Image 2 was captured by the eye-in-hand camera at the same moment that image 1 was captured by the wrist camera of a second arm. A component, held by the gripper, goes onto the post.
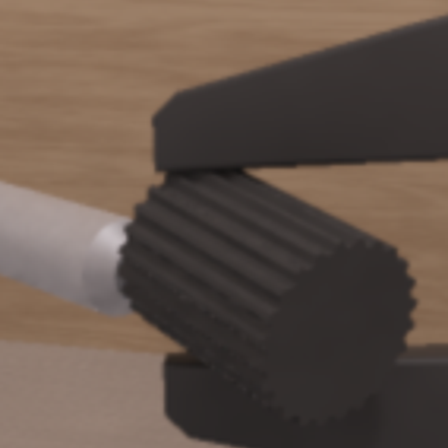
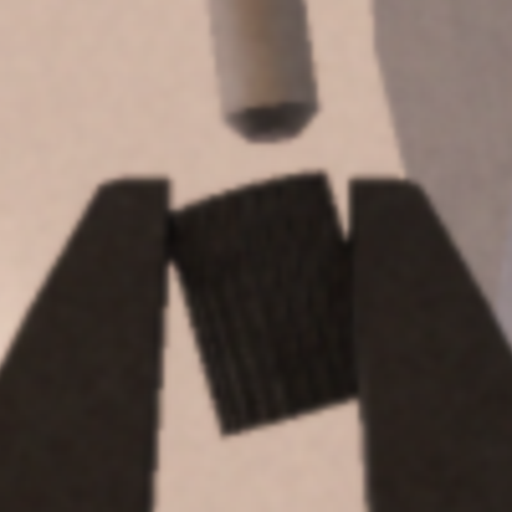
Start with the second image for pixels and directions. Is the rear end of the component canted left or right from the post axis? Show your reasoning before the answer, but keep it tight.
Leading end at [244, 196]
10 mm back along its center line: [278, 314]
If it were straight, that would be at [259, 317]
The difference has a component of 18.8 px right
At about 12.41 px/mm, that's 18.8 / 12.41 = 1.5 mm
Its rear end leans asin(1.5 / 10) = 9° that way, so its leading end points left
=> right

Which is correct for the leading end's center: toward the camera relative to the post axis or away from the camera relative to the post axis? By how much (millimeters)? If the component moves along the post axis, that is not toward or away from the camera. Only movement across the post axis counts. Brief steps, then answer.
The second image: leading end at [244, 196], post at [273, 137]
The first image: leading end at [192, 245], post at [136, 272]
Let g be the gap along the axis, d the offset away from the second image's camera, and s the offset to the right in the second image
s ≈ -3.0 mm
In the second image it looks 4.4 mm out along the axis: 0.98 g + 0.21 d = 4.4
In the first image it looks 3.5 mm out along the axis: 0.63 g - 0.72 d + 0.3 s = 3.5
Solving: g = 4.9 mm, d = -1.8 mm
=> toward, 1.8 mm

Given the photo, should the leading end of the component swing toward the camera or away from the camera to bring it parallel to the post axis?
away
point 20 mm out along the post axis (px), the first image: [305, 329]
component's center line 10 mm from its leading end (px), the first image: [268, 290]
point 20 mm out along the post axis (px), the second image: [304, 377]
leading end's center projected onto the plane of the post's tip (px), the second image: [236, 137]
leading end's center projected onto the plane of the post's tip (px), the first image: [154, 234]

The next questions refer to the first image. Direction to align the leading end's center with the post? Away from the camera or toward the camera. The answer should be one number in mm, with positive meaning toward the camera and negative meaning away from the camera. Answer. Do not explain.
0.6
